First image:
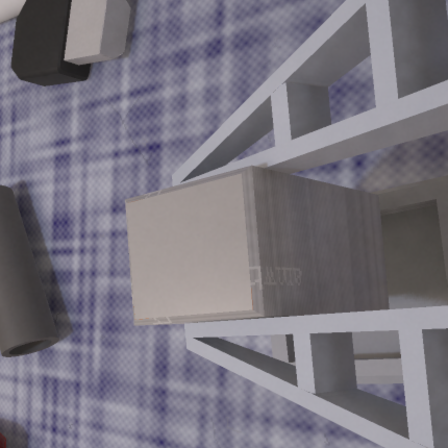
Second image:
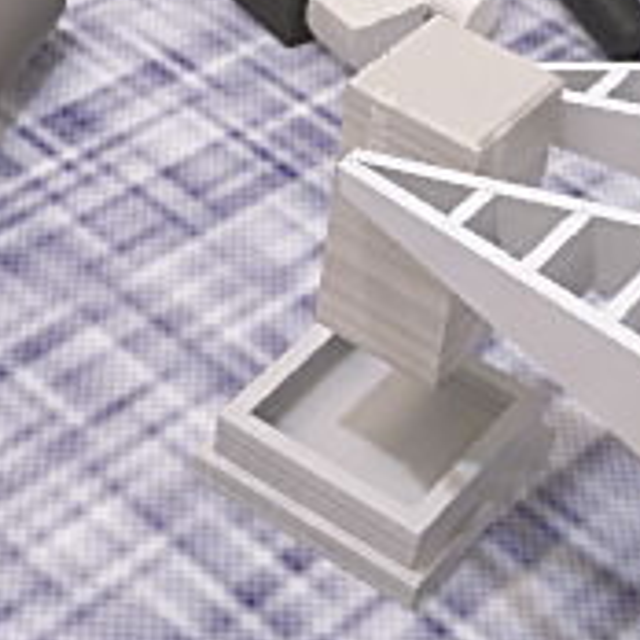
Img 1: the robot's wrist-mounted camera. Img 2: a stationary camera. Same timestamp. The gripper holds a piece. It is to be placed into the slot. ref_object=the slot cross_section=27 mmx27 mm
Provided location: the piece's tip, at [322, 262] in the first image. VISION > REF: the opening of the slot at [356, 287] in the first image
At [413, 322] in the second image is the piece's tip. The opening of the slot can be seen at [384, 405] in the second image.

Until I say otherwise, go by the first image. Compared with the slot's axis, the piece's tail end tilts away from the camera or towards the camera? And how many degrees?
0.0°
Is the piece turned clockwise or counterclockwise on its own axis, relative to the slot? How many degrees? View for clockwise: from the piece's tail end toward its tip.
1.4° clockwise
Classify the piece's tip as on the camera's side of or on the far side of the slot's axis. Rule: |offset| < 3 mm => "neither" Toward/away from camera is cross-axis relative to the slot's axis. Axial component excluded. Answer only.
neither
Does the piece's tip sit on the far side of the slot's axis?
yes
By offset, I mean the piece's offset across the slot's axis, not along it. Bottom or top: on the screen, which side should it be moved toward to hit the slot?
bottom
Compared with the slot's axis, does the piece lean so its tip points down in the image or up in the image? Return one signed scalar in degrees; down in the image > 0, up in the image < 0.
0.0
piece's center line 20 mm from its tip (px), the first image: [264, 257]
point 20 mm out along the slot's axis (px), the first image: [305, 286]
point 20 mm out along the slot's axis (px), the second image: [403, 300]
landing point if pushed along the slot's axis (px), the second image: [401, 386]
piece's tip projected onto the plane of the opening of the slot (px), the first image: [352, 264]
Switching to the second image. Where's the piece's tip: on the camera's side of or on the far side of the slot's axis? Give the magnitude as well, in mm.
4.0 mm to the far side
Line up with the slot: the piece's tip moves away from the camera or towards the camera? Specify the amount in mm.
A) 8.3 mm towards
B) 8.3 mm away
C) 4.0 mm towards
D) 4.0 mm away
C
